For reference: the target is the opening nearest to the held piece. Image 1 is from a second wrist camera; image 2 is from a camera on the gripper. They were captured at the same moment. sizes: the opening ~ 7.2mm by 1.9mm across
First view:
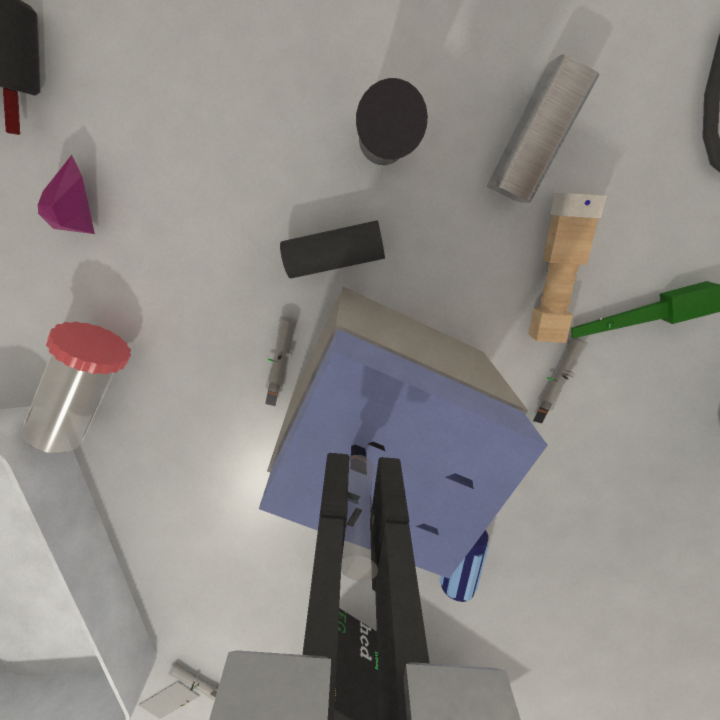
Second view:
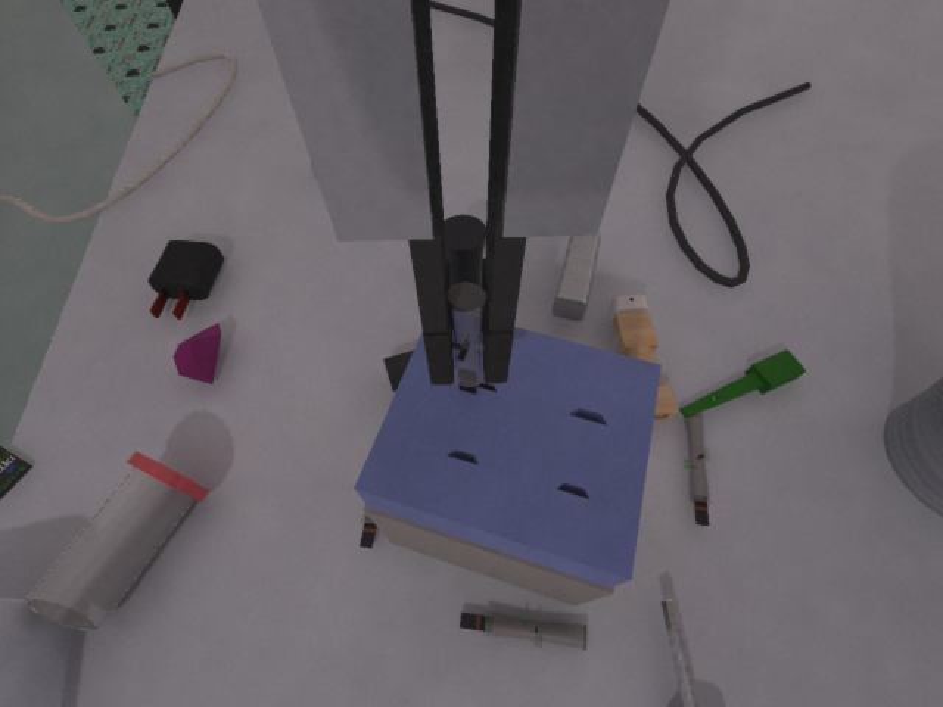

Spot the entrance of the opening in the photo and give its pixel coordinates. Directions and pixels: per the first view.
(377, 445)

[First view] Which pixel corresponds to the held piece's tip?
(359, 447)

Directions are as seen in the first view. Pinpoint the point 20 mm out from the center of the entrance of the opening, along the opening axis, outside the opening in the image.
(379, 482)

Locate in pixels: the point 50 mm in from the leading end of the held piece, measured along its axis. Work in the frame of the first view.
(358, 566)

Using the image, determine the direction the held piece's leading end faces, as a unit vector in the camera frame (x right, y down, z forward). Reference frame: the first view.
[0.00, -0.37, 0.93]

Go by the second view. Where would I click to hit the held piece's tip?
(468, 390)

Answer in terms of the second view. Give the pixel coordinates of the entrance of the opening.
(487, 386)

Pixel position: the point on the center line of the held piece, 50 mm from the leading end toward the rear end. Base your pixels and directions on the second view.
(466, 297)

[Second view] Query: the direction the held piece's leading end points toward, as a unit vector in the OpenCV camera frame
[0.00, 0.50, 0.86]

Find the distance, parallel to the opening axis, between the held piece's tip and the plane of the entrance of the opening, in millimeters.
0.2 mm

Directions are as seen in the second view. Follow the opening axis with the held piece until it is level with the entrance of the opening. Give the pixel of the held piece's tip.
(468, 391)

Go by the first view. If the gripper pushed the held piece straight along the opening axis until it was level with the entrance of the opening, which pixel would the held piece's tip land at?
(359, 447)

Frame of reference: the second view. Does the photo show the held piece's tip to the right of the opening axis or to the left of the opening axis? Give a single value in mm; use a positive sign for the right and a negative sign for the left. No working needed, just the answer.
-6.0

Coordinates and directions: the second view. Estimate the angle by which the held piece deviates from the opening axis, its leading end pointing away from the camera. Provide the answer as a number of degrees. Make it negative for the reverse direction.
0
